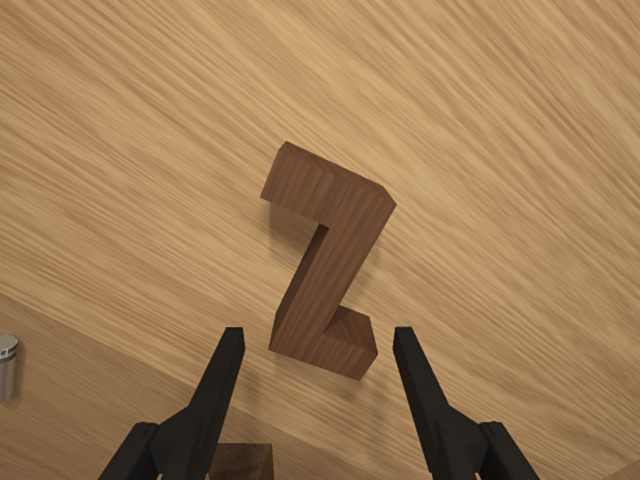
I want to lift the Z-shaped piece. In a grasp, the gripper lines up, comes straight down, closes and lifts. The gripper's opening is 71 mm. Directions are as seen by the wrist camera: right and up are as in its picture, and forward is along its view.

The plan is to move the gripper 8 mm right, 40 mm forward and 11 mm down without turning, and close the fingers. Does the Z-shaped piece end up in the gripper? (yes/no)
no
